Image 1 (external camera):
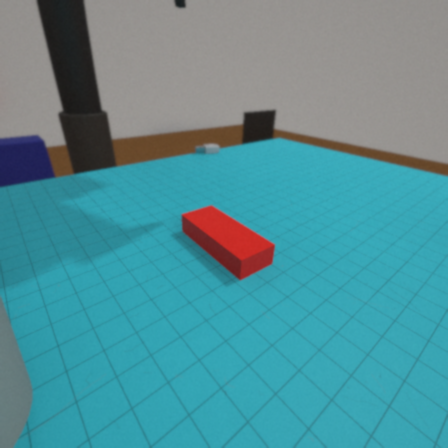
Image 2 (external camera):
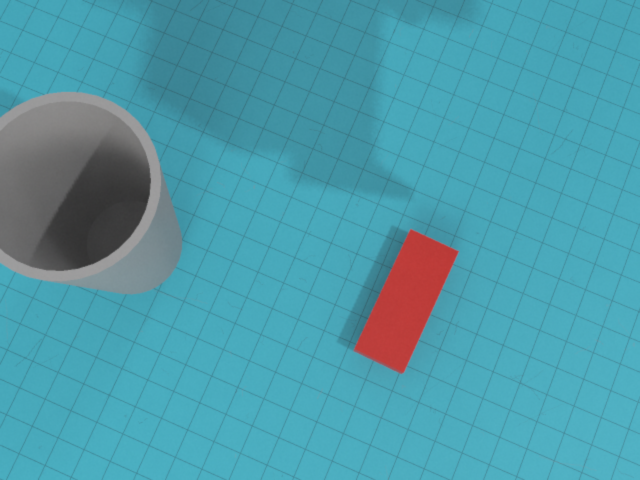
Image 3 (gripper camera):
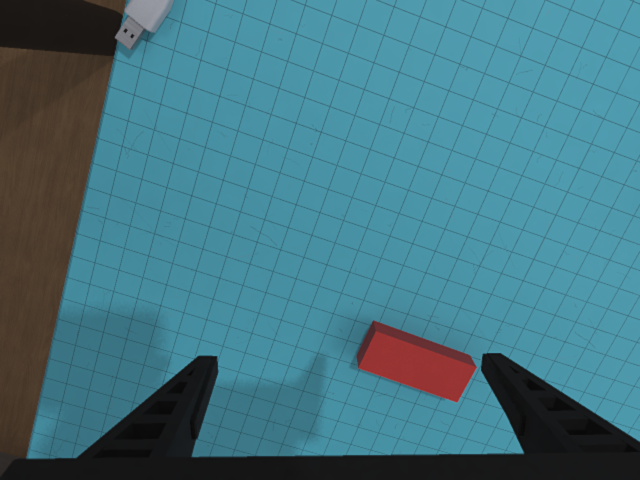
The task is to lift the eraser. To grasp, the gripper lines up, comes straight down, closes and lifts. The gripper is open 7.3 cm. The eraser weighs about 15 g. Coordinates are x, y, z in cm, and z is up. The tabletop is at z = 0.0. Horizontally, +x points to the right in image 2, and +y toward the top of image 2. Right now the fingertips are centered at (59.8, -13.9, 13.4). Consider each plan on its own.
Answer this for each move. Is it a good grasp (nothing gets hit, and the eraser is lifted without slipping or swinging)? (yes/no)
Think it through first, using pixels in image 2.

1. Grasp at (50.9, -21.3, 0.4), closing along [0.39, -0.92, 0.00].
Open fingertips: (350, 301) and (417, 453)
Their height above the table: 0.4 cm
Way in: clear.
The fingers overlap it by 0.9 cm from their tips.
They meet a corner or a slope.
That's too steep for friction to hold.
Answer: no

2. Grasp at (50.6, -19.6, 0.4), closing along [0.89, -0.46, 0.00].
Open fingertips: (303, 300) and (448, 374)
Their height above the table: 0.4 cm
Way in: clear.
The fingers overlap it by 0.9 cm from their tips.
Width at the pads: 2.3 cm
Once gripped, the pads press on it head-on.
Weight: about 15 g
Center of mass: (405, 301), 2.1 cm horizontally from the middle of where it's gripped
The pads can hold that.
Answer: yes
